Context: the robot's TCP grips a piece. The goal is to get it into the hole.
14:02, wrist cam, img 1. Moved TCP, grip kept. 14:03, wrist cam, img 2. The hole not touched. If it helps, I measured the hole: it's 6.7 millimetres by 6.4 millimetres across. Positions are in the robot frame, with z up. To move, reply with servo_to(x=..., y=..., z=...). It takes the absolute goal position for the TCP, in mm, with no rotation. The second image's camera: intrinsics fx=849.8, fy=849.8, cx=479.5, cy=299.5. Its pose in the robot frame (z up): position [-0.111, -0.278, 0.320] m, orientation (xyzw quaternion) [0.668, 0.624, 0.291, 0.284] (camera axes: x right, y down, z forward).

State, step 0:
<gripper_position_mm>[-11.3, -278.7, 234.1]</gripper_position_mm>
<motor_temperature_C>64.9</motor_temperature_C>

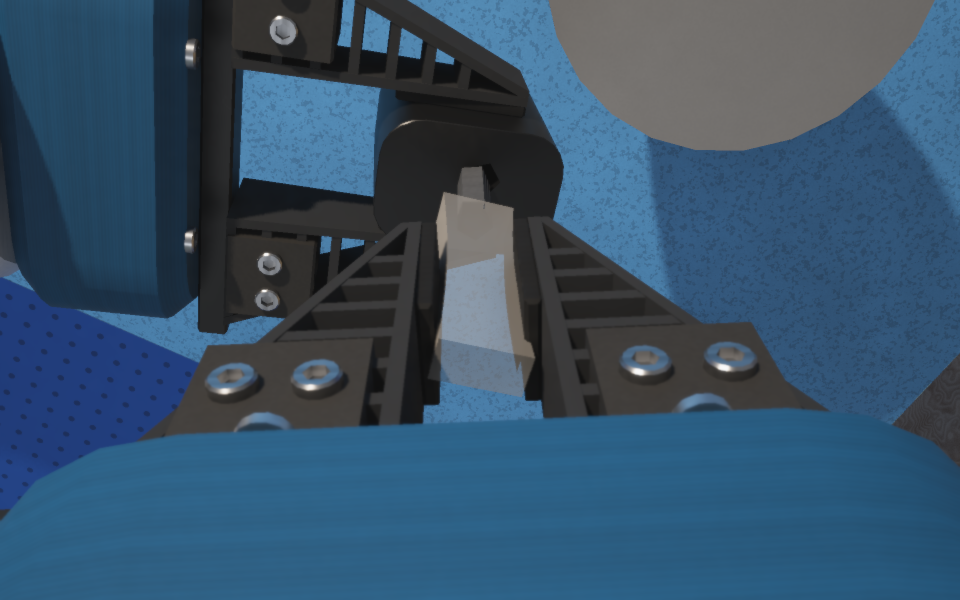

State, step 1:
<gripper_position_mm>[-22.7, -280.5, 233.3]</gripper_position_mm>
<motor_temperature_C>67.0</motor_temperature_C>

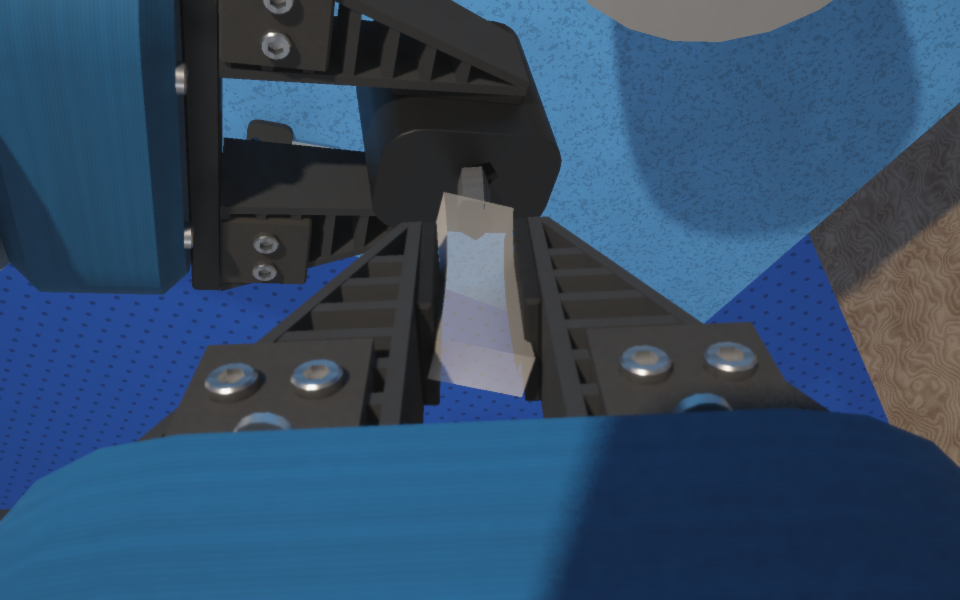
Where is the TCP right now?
[-22.7, -280.5, 233.3]
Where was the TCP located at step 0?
[-11.3, -278.7, 234.1]
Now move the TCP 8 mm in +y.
servo_to(x=-22.7, y=-272.5, z=233.3)
